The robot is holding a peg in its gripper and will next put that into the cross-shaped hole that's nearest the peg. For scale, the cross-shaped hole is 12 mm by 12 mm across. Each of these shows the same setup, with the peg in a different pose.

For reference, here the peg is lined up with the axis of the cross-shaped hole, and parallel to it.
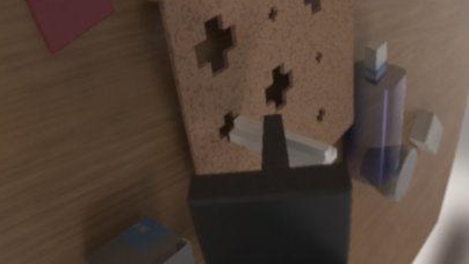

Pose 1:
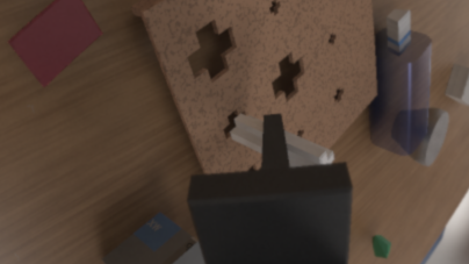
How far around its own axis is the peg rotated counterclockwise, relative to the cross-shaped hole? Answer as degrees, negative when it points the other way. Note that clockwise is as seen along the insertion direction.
0

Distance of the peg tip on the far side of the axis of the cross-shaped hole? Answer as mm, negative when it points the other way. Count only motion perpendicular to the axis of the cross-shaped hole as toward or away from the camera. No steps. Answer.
0

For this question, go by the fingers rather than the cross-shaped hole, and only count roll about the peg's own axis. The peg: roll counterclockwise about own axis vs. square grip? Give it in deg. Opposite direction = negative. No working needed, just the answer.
9

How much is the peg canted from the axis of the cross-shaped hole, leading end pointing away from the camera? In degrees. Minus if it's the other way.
0

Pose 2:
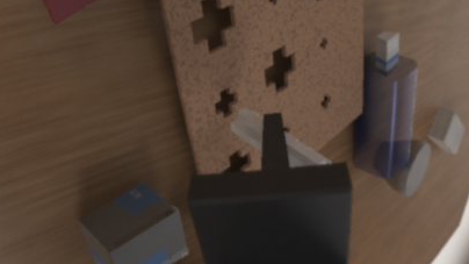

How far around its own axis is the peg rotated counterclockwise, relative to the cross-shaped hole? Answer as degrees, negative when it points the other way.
0

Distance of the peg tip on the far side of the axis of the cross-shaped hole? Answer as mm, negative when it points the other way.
-2

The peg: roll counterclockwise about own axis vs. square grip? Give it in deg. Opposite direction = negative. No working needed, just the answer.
0

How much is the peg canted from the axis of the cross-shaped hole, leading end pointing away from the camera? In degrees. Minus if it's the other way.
-3

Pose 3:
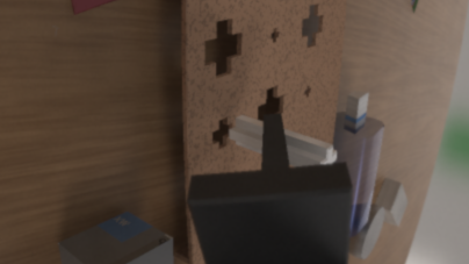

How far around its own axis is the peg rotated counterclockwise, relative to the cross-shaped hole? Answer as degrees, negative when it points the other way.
1

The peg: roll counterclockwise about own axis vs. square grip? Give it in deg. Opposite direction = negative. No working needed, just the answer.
-13

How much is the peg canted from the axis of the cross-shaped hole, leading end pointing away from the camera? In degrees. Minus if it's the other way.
2
